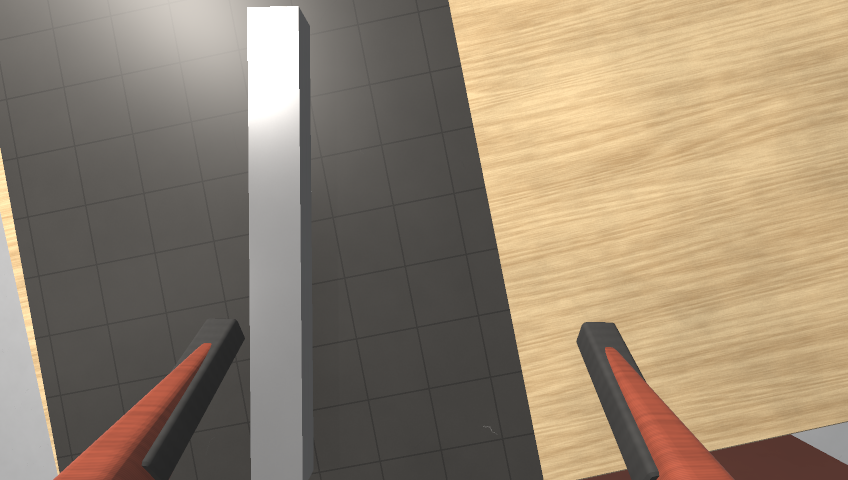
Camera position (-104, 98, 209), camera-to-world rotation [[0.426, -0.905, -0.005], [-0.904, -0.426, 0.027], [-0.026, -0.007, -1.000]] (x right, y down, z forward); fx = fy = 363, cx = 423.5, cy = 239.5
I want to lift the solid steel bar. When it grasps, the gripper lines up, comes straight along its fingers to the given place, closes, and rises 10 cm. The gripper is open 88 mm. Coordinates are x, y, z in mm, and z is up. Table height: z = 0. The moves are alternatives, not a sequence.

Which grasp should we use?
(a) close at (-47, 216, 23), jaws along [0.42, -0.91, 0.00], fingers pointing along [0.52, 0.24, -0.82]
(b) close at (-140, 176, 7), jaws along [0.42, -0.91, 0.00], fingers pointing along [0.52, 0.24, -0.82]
(b)
